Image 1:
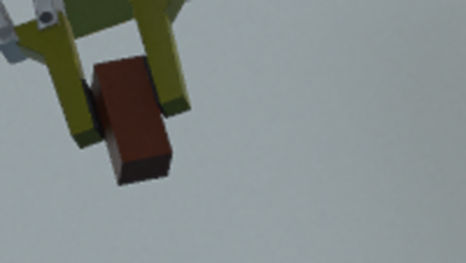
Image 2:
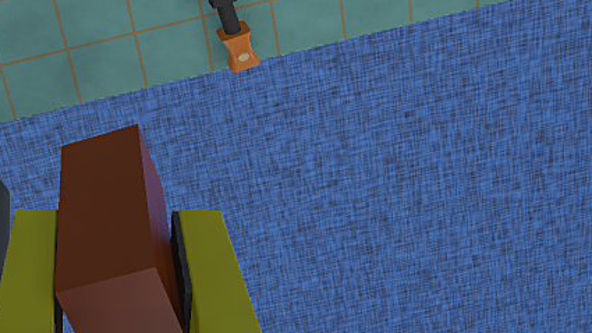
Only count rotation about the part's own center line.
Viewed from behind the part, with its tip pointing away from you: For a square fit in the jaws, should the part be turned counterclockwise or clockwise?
clockwise
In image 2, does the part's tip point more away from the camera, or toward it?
away
